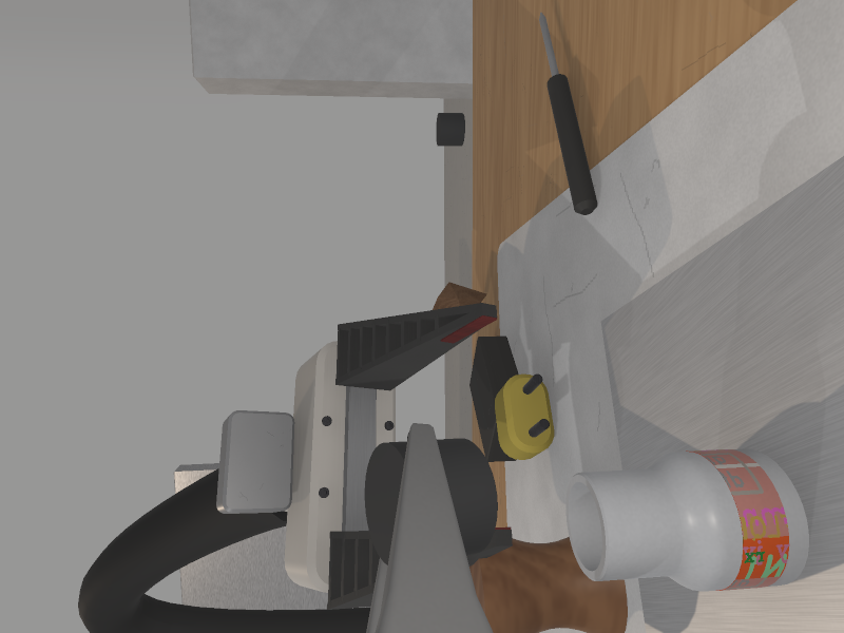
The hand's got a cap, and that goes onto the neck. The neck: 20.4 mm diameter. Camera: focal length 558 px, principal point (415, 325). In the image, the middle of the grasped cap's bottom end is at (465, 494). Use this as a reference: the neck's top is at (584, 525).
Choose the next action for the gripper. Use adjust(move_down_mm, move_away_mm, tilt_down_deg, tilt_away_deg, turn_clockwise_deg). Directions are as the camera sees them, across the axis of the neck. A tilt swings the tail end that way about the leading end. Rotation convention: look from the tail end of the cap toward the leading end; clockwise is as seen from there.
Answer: adjust(7.5, -11.8, -3, 22, 0)

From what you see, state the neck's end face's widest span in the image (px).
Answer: 105 px

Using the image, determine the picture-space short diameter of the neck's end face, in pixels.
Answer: 36 px

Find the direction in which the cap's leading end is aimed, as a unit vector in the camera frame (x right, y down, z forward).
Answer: [0.89, 0.04, 0.46]

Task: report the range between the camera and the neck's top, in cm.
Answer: 12.3 cm

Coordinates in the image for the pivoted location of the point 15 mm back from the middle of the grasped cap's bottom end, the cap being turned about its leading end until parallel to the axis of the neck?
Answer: (397, 498)
